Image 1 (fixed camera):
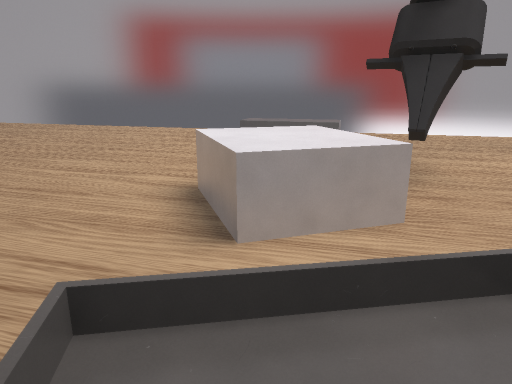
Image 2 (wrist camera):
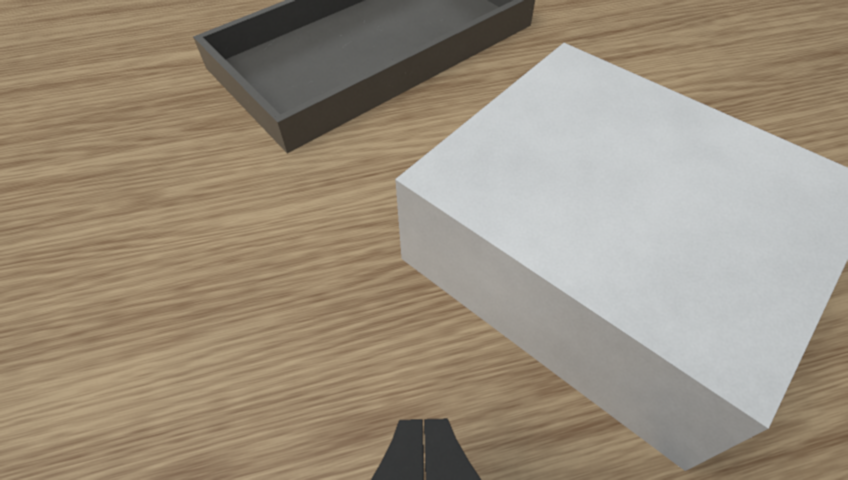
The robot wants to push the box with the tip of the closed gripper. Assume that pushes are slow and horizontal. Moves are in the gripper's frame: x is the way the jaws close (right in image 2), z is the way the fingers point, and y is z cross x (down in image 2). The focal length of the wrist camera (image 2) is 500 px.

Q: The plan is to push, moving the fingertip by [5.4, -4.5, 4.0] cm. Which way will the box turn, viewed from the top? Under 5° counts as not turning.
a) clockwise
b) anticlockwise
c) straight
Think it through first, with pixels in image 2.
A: The push goes from [424, 445] to [582, 250].
In image 2, it goes mostly up.
The center of mass is at [615, 225]. Projected to the push's height, it's at [632, 190].
The push's line passes through the center of mass.
Pushing up, through the center of mass, slides it with almost no turn.
Answer: c

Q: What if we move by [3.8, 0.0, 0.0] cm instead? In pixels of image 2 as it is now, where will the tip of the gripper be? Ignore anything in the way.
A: [570, 441]
